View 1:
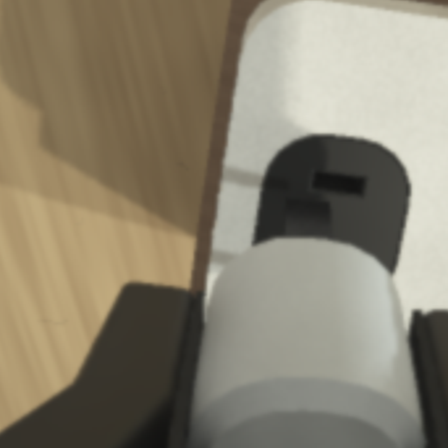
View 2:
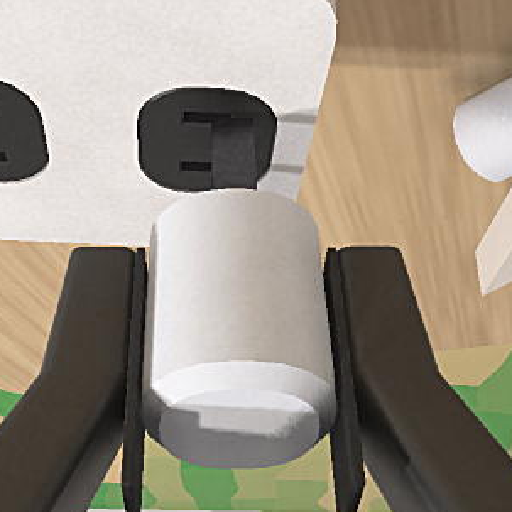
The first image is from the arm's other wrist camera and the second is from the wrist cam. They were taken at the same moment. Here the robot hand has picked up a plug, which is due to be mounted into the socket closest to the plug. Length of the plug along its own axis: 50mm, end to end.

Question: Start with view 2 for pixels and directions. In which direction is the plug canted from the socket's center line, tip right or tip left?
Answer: left

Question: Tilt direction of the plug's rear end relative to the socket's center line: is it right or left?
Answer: right

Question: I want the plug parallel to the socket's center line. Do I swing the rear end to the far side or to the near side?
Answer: far side

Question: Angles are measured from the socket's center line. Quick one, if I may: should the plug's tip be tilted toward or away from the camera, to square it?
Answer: Toward

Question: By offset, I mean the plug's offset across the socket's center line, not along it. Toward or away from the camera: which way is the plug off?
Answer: Toward the camera

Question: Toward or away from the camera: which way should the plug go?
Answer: Away from the camera
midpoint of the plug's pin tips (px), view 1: [302, 241]
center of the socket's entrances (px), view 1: [331, 224]
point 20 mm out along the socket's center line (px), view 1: [343, 277]
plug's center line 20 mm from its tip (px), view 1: [303, 319]
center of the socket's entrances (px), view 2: [205, 145]
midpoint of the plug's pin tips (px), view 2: [231, 150]
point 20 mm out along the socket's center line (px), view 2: [202, 250]
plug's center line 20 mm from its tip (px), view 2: [233, 247]
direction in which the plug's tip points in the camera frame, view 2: [0.00, -0.78, 0.63]
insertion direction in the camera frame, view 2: [0.03, -0.87, 0.50]
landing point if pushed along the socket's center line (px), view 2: [231, 137]
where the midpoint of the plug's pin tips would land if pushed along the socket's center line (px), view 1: [301, 235]

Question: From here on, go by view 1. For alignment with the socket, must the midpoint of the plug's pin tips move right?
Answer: yes

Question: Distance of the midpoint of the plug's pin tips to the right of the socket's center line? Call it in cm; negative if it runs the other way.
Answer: -0.45
